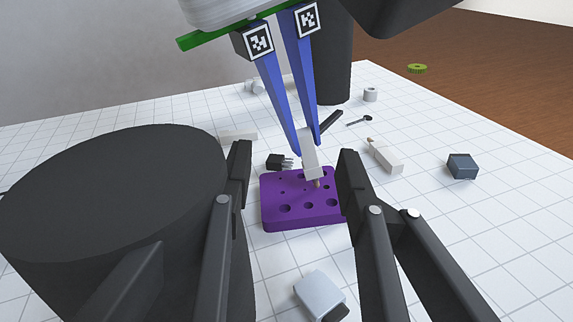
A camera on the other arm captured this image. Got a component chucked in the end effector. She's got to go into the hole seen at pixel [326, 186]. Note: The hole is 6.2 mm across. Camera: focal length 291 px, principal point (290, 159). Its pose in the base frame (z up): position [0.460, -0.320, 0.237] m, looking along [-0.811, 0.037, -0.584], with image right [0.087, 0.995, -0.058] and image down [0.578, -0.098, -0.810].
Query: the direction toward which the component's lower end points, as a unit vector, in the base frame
[-0.08, 0.19, -0.98]
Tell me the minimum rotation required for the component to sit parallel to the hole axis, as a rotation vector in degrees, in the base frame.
[-11, -4, 0]
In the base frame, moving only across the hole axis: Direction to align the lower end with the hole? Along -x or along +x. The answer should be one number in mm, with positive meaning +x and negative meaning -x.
-0.3
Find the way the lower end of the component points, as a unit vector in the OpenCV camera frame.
[0.24, 0.73, 0.64]
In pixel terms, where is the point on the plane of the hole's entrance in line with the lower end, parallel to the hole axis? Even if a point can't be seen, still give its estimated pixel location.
(317, 188)
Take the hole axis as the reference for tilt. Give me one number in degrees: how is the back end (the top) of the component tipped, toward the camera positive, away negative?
+6°
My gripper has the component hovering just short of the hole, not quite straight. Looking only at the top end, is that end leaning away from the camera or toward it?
Toward the camera.
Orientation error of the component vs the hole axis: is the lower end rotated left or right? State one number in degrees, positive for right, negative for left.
10
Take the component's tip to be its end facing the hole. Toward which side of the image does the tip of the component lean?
Right
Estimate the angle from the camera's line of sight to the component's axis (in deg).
44
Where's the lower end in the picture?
(317, 186)
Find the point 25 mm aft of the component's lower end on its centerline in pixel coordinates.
(312, 167)
